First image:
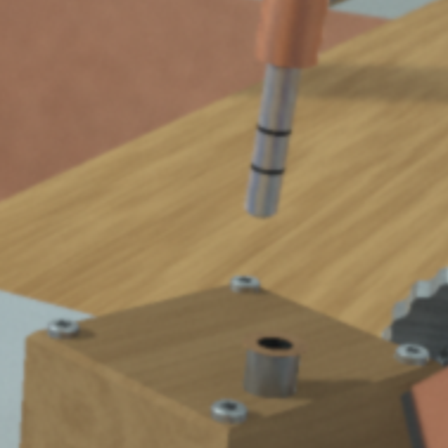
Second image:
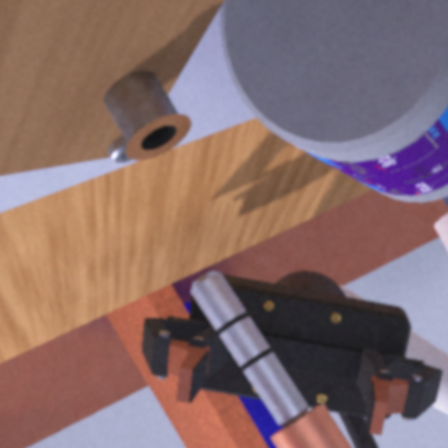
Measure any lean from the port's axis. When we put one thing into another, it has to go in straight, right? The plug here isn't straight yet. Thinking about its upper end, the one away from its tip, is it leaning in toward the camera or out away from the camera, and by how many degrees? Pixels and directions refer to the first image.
In toward the camera, 5 degrees.
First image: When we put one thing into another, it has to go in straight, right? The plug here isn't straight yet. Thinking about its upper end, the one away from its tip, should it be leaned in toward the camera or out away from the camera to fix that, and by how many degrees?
Out away from the camera, 5 degrees.
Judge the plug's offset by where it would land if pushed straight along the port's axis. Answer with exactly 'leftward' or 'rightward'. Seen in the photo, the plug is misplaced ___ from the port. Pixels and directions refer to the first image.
leftward
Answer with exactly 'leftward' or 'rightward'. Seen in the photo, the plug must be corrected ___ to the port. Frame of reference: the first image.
rightward
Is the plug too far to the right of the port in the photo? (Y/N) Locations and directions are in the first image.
N
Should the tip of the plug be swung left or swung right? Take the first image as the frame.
It should be swung right.
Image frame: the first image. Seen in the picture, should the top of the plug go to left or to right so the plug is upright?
left
